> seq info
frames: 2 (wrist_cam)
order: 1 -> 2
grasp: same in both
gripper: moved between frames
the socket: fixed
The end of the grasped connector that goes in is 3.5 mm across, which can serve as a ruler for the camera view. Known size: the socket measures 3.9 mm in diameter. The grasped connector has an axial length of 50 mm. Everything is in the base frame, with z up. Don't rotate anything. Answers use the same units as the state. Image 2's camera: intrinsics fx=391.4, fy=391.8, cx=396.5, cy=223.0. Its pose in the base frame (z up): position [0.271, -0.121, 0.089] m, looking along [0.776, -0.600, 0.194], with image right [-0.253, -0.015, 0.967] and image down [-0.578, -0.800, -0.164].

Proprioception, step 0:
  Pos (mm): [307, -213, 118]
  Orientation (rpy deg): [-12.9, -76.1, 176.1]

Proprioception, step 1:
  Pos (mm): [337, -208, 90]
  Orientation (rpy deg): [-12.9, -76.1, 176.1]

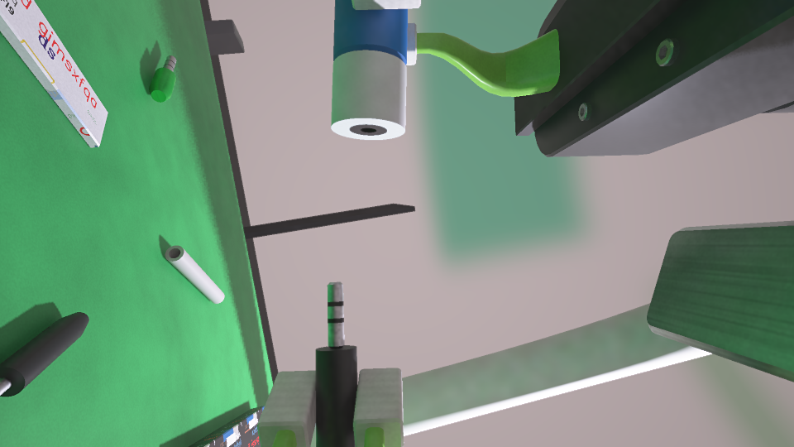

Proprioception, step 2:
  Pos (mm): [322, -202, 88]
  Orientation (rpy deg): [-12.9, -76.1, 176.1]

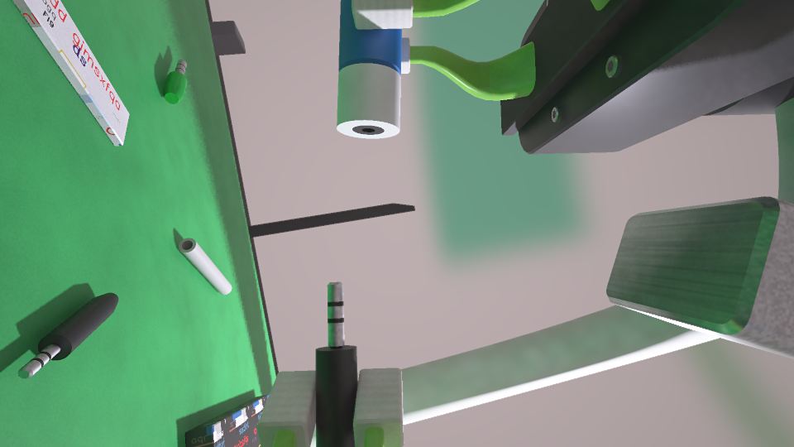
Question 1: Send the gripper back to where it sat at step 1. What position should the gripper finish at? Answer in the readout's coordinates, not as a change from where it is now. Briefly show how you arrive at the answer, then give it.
Now at [322, -202, 88]
Move by [15, -6, 2]
x: 322 + 15 = 337
y: -202 - 6 = -208
z: 88 + 2 = 90
Final answer: [337, -208, 90]

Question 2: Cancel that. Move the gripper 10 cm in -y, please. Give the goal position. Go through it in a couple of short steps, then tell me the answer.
Now at [322, -202, 88]
Move by [0, -100, 0]
x: 322 + 0 = 322
y: -202 - 100 = -302
z: 88 + 0 = 88
Final answer: [322, -302, 88]
